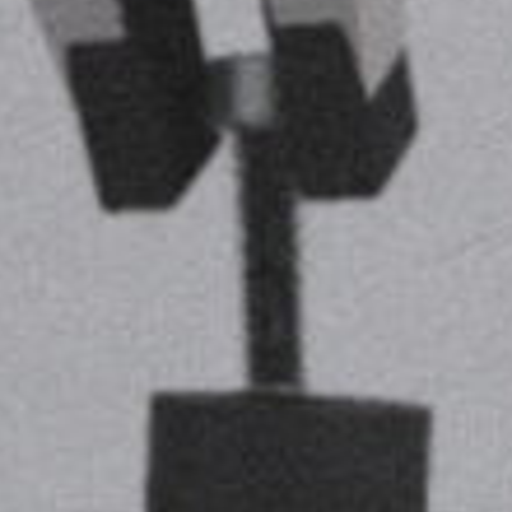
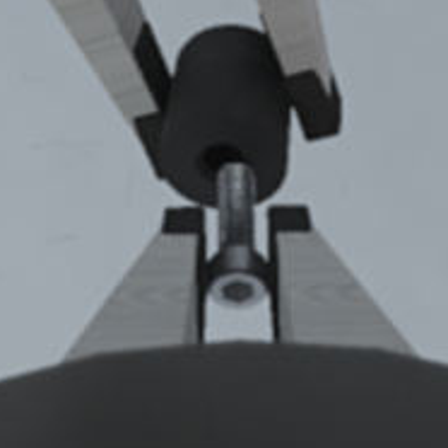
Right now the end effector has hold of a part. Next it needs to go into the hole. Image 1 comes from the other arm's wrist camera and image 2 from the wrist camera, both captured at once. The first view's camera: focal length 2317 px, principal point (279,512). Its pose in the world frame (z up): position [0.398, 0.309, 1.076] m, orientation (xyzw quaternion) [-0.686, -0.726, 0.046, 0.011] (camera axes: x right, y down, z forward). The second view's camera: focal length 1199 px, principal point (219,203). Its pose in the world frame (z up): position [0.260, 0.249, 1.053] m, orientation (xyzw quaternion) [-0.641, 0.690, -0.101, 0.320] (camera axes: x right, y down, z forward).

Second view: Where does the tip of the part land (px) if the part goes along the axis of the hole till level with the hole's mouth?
(235,174)
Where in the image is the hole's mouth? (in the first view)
(291,400)
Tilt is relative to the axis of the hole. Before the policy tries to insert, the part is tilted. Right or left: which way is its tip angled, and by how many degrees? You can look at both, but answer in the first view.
Right, 4.8 degrees
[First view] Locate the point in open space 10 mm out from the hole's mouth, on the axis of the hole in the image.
(297,265)
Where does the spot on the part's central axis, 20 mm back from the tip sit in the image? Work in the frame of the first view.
(265,125)
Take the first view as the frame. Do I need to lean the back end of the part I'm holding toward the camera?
Yes.
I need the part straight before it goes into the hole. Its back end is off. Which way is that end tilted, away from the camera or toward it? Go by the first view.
Away from the camera.
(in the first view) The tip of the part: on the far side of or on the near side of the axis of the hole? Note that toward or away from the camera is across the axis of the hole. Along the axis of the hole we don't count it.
far side
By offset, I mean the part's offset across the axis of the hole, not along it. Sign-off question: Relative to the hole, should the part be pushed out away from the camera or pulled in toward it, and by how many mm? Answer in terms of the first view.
In toward the camera, 2.6 mm
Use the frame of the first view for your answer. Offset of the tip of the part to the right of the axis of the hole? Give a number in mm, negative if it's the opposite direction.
-1.2
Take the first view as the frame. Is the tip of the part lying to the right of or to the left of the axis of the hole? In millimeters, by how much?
left, 1.2 mm
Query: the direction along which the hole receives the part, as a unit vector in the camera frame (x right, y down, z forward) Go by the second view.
[0.09, -0.70, 0.71]
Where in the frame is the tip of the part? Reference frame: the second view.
(235,175)
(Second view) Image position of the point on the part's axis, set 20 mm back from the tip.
(237,267)
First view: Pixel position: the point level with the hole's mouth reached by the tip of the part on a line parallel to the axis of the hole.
(274,397)
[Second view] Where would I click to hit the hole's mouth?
(223,164)
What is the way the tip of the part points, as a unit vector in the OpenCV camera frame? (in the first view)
[0.03, 1.00, 0.08]
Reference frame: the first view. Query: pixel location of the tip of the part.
(274,392)
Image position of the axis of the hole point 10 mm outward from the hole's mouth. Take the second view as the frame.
(217,207)
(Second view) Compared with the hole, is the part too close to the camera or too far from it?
Too far
